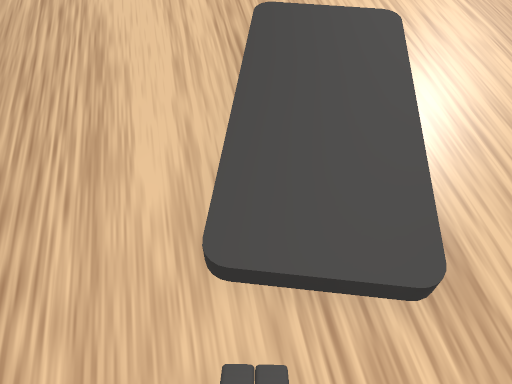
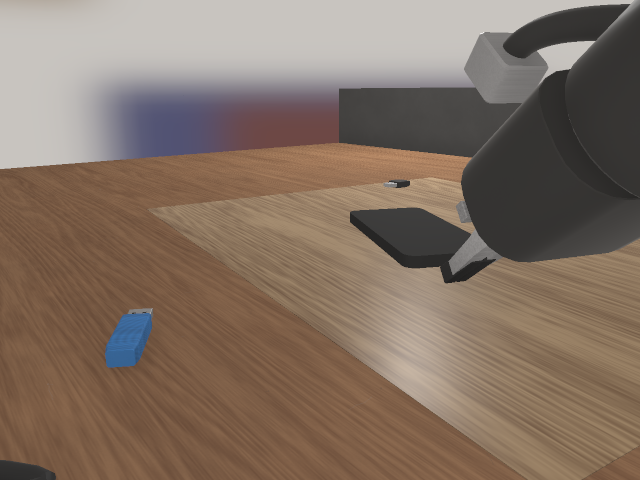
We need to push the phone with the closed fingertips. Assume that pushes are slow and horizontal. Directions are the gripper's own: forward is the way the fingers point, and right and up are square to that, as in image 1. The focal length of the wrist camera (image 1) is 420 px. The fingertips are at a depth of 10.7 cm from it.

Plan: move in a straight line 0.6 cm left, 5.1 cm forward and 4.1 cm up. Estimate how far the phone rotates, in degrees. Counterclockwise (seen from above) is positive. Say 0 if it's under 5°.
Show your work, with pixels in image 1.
The push goes from (254, 383) to (241, 182).
In image 1, it goes mostly up.
The center of mass is at (323, 112).
The push's line passes left of the center of mass.
Pushing up, left of the center of mass, turns it clockwise.
Answer: -10
